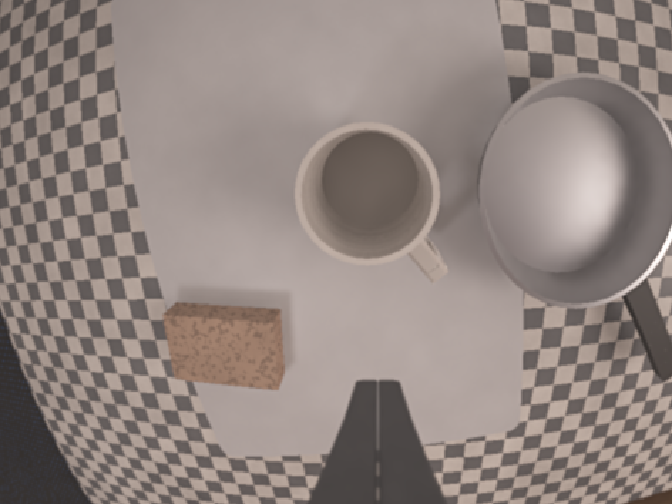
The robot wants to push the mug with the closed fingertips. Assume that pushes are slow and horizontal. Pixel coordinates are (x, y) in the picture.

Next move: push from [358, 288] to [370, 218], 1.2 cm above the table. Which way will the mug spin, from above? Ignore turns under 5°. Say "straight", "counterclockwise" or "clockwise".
straight
